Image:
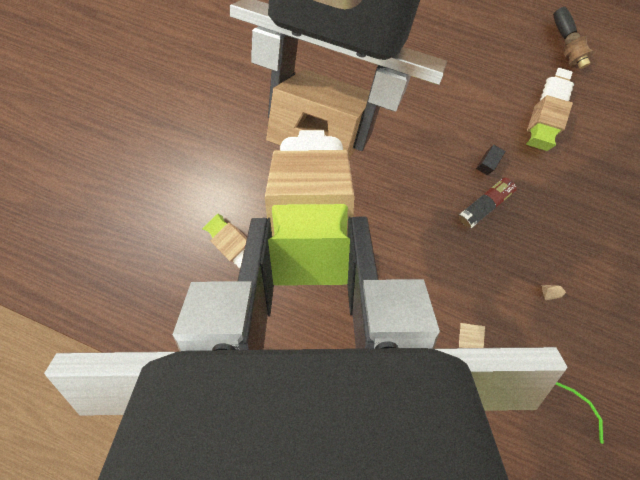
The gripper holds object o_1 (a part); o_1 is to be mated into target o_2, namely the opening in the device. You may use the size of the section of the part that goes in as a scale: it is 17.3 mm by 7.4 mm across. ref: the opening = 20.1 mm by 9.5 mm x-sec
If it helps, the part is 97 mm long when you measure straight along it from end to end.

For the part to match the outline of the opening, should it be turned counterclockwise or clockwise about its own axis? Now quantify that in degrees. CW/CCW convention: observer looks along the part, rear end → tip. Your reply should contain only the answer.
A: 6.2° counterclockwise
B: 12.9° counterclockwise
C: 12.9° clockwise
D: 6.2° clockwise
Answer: C

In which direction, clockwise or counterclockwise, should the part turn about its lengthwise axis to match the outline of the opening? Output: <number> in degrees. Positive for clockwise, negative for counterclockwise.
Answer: 12.9

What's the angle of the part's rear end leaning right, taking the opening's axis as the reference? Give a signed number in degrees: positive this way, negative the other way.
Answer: 18.5

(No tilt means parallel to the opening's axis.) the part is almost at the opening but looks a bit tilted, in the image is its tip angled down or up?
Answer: its tip is angled up.

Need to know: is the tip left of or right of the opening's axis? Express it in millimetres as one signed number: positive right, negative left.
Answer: 3.8

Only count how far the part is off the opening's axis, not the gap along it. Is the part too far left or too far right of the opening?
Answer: right
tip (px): (312, 137)
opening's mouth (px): (313, 125)
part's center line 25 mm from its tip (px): (311, 159)
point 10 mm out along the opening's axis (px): (307, 132)
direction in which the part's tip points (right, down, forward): [-0.01, -0.64, 0.77]
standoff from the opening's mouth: 13.7 mm
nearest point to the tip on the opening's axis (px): (305, 134)
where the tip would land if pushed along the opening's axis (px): (320, 128)
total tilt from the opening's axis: 18.9°
